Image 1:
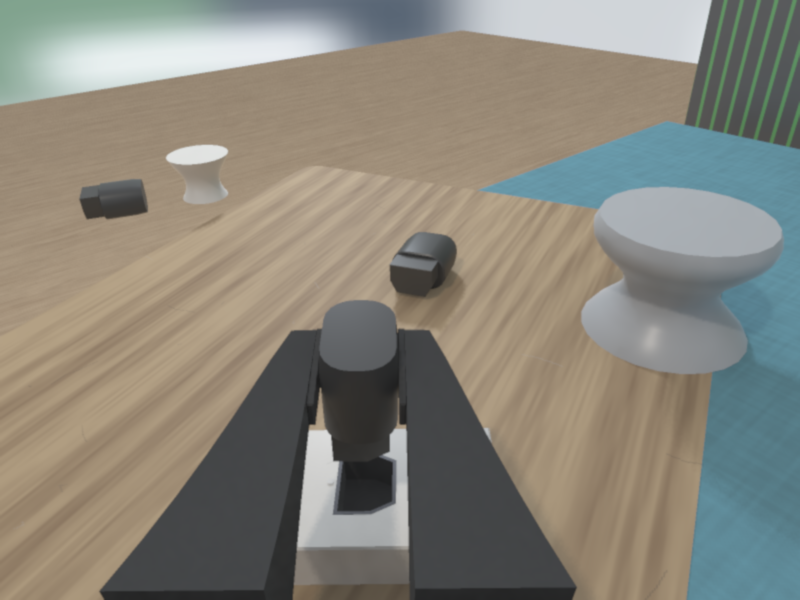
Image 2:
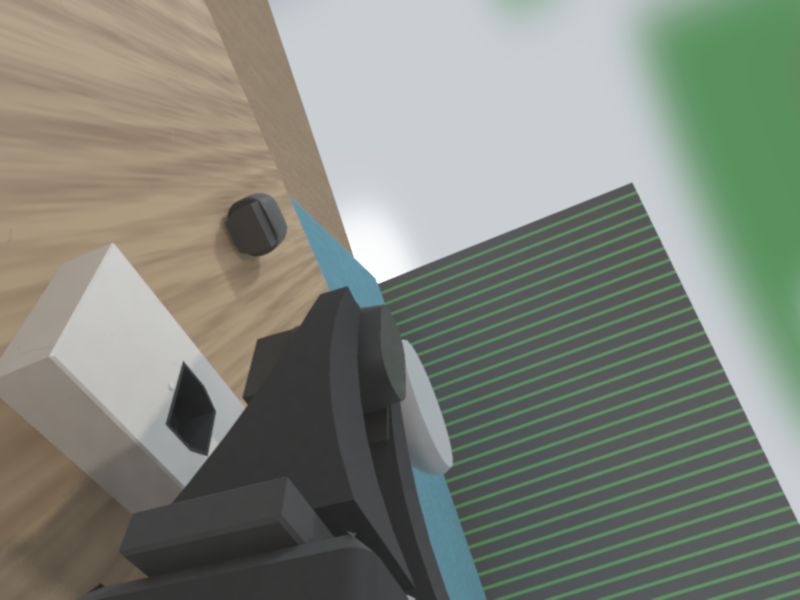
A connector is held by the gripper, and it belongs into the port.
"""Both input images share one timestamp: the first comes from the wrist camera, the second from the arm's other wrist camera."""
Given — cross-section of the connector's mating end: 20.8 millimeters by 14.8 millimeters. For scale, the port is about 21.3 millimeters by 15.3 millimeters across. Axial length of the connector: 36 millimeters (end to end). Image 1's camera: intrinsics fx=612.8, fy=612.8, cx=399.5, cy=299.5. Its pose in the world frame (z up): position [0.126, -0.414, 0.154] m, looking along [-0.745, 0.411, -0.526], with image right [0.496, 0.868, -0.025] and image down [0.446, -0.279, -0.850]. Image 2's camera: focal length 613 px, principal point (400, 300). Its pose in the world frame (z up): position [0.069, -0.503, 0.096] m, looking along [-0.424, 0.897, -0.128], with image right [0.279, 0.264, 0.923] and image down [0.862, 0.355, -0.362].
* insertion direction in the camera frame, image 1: [0.02, 0.85, 0.53]
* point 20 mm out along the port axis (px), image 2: (262, 386)
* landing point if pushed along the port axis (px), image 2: (194, 413)

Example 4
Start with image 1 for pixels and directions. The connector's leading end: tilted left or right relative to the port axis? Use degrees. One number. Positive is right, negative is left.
-1
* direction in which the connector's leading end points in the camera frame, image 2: [-0.94, 0.27, 0.20]

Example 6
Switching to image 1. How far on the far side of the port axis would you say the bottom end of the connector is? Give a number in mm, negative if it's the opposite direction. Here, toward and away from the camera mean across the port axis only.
-0.1
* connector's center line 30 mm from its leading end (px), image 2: (372, 356)

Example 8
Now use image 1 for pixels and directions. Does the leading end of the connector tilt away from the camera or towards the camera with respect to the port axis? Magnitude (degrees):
away, 6°

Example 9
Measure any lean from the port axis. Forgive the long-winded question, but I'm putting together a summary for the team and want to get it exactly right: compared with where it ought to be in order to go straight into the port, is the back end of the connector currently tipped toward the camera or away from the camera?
Toward
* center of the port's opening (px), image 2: (193, 412)
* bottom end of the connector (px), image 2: (263, 386)
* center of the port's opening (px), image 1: (366, 481)
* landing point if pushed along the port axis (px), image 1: (366, 481)
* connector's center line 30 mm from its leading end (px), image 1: (359, 350)
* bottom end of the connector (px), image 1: (363, 431)
